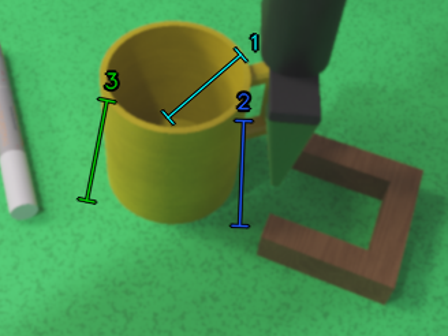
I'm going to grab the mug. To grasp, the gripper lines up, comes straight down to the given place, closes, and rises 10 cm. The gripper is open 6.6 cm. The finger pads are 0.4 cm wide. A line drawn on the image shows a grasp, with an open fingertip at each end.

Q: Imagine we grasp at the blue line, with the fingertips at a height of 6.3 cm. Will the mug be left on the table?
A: Yes
